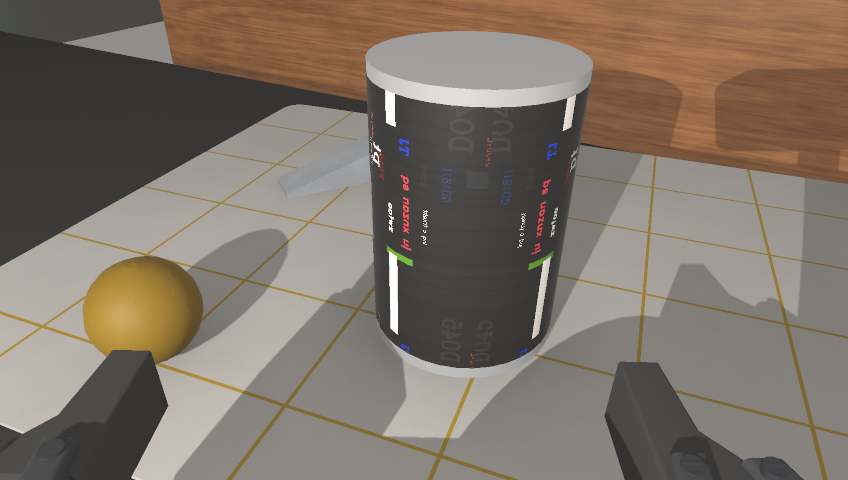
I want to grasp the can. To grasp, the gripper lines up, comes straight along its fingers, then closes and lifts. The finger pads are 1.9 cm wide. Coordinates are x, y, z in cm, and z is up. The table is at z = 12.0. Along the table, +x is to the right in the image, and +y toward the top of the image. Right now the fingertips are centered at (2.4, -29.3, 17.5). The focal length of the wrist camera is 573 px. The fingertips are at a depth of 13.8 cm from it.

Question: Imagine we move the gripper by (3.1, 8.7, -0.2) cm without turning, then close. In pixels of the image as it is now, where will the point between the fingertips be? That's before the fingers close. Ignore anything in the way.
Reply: (481, 217)

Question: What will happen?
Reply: It's held firmly, and lifts cleanly.

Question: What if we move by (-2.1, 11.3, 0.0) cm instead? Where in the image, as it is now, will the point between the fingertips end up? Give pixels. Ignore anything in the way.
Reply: (349, 179)

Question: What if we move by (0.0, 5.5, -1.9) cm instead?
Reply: (395, 305)

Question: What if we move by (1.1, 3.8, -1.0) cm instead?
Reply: (428, 318)

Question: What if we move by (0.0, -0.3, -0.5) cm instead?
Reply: (384, 410)

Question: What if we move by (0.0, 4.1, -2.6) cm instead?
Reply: (393, 347)

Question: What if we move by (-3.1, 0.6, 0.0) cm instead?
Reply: (263, 365)

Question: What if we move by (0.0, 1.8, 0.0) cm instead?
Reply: (387, 334)

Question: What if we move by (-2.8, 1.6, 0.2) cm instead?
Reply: (281, 332)
